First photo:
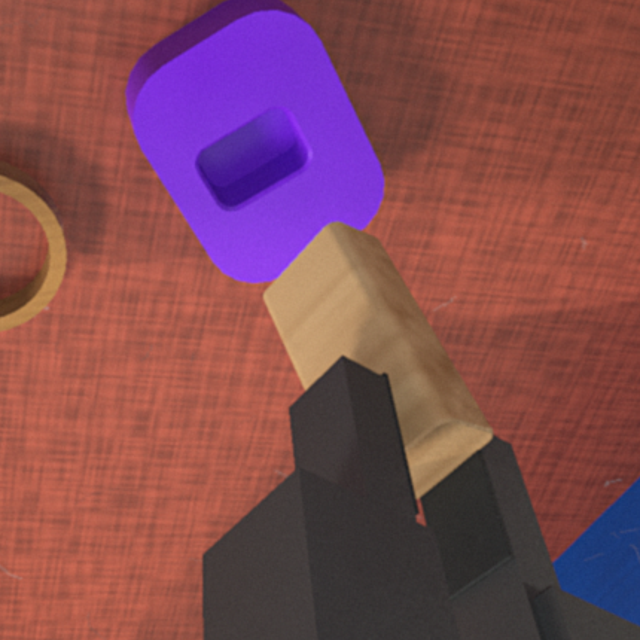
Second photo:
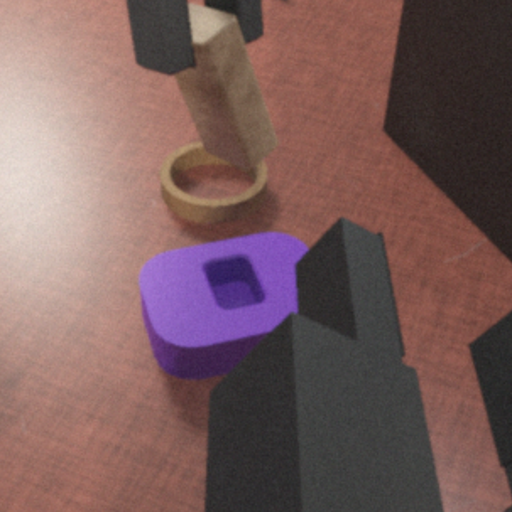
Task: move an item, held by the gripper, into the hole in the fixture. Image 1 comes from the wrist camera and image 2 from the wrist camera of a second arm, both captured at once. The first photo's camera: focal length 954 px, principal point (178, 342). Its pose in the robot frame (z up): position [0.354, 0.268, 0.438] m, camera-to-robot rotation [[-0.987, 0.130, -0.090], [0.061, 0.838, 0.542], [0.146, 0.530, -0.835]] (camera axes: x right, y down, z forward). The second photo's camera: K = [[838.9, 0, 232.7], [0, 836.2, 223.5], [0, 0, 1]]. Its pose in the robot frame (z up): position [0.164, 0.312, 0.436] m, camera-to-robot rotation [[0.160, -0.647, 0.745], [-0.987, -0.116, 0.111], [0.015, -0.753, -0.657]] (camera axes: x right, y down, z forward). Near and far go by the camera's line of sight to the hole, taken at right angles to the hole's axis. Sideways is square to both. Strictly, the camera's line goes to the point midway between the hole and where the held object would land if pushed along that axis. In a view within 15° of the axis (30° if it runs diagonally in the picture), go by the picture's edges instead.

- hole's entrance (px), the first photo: (254, 160)
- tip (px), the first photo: (320, 268)
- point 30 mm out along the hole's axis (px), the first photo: (295, 232)
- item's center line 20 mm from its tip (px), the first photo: (375, 374)
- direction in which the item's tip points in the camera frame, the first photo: [-0.26, -0.73, 0.63]
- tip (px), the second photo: (241, 147)
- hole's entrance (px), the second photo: (234, 280)
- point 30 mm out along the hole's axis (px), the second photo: (236, 193)
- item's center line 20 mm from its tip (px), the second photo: (215, 79)
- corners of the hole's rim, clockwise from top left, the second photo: (201, 262), (247, 253), (268, 300), (220, 310)
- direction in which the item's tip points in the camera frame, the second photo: [0.29, 0.68, 0.67]
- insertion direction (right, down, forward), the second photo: [-0.01, 0.75, 0.66]
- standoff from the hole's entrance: 44.0 mm
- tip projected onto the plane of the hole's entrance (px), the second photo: (238, 281)
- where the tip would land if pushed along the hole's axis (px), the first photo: (254, 155)
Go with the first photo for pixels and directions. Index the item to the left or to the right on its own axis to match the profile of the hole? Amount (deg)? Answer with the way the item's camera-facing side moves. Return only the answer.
right, 28 degrees
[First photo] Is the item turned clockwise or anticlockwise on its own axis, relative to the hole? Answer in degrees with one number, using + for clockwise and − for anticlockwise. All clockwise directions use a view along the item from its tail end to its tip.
-28
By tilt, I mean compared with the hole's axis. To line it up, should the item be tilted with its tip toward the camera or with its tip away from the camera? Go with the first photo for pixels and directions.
Tilt it 18° with its tip away from the camera.
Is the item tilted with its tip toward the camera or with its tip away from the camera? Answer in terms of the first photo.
It's tilted 18° with its tip toward the camera.
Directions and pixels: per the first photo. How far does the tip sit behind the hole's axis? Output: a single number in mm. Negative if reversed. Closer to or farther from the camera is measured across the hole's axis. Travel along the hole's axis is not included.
-0.9
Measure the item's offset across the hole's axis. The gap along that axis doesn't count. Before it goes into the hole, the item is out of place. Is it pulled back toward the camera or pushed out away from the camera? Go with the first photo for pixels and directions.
Pulled back
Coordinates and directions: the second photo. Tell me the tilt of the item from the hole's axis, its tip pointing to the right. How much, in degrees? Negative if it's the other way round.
+17
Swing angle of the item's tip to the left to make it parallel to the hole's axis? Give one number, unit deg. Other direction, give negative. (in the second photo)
+17
